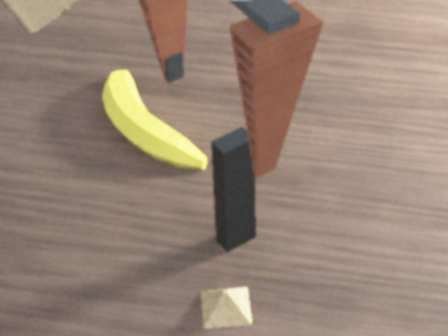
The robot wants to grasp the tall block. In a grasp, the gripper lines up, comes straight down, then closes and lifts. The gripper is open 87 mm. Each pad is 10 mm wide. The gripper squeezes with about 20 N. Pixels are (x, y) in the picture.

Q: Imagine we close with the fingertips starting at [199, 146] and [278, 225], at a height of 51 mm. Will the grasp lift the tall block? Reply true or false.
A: true
